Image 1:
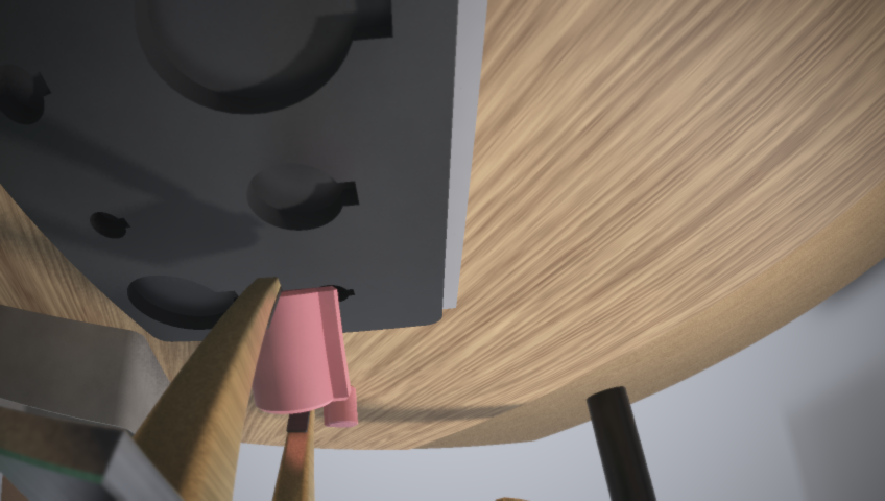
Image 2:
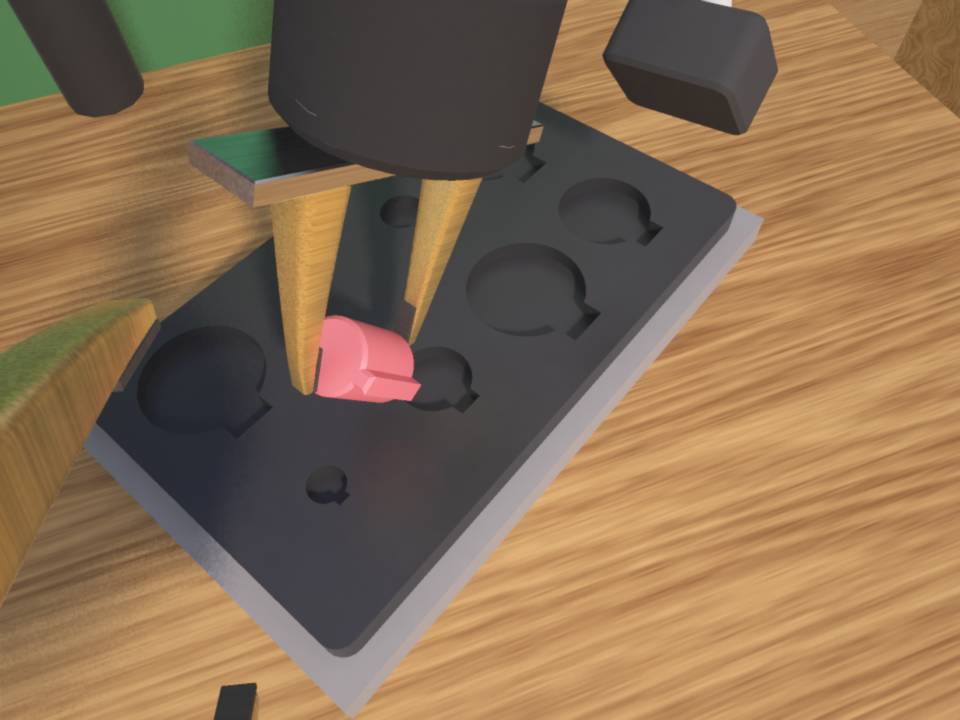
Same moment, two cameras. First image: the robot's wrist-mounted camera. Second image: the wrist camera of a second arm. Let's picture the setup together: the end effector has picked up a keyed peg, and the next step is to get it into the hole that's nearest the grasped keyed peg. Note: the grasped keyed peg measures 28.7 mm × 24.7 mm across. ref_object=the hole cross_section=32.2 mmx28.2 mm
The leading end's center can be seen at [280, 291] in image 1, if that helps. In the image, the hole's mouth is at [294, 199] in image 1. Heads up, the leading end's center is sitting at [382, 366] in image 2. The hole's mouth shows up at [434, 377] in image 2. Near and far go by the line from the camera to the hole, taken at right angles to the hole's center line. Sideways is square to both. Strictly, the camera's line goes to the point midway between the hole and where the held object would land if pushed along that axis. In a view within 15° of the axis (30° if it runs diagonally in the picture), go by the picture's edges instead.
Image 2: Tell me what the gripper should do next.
Tilt the keyed peg's back end 25° right and 22° away from the camera, pivoting on its leading end. Shift the keyed peg 17.0 mm right and 3.7 mm away from the camera. Then push it straight in.
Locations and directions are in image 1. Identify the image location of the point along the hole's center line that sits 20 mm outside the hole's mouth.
[288, 258]
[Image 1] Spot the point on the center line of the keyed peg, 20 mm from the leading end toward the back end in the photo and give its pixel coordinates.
[289, 360]
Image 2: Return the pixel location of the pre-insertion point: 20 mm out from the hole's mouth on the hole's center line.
[429, 347]
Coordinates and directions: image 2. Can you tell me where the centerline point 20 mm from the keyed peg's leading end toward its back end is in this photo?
[352, 360]
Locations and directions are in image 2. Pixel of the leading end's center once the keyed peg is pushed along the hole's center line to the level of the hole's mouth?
[390, 396]
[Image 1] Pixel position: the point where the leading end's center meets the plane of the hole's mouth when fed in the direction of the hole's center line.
[285, 235]
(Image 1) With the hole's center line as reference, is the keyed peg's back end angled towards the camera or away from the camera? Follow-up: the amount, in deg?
30° away
